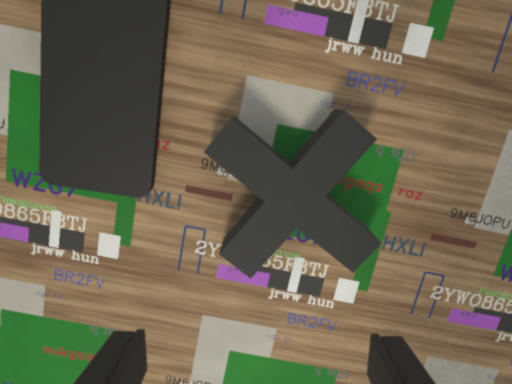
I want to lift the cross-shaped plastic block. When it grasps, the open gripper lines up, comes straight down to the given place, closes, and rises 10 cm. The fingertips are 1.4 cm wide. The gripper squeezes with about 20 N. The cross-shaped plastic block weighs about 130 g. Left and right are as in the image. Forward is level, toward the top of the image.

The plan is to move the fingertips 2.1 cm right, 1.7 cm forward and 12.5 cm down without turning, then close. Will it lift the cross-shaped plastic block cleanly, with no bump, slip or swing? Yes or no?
Yes

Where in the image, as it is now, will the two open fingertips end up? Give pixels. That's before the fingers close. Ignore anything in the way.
[239, 192] and [346, 194]

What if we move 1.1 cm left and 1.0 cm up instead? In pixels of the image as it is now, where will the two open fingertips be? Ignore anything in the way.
[94, 372] and [337, 377]

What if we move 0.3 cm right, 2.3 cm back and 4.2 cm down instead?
[187, 331] and [342, 334]

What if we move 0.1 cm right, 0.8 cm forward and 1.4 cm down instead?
[160, 300] and [361, 304]

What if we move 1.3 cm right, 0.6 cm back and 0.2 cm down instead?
[192, 361] and [408, 365]

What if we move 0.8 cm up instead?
[138, 367] and [376, 372]
